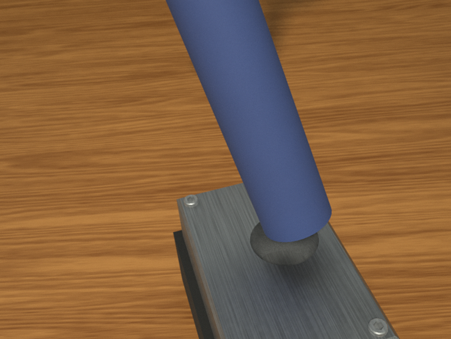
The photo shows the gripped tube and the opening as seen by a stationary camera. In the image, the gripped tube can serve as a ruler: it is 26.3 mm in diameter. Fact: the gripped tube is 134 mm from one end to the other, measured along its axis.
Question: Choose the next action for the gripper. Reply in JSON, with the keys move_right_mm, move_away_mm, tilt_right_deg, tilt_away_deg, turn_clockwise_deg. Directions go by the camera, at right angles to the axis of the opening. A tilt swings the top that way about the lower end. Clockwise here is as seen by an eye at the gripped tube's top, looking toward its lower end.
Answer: {"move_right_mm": -4.8, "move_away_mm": 1.1, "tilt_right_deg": 18, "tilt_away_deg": -11, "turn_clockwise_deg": 0}
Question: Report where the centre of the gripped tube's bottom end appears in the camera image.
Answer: (297, 219)
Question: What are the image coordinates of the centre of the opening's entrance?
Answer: (284, 238)
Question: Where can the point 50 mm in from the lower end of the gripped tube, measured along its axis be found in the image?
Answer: (250, 99)
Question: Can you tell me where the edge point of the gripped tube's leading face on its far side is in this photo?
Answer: (298, 199)
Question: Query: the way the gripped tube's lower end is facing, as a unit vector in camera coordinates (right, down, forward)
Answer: [0.36, 0.83, 0.43]
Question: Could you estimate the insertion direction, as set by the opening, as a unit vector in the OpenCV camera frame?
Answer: [0.07, 0.76, 0.65]
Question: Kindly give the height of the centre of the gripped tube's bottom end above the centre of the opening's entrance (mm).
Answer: 12 mm
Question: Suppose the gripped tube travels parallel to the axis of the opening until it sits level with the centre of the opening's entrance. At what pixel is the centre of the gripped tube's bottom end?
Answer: (296, 241)
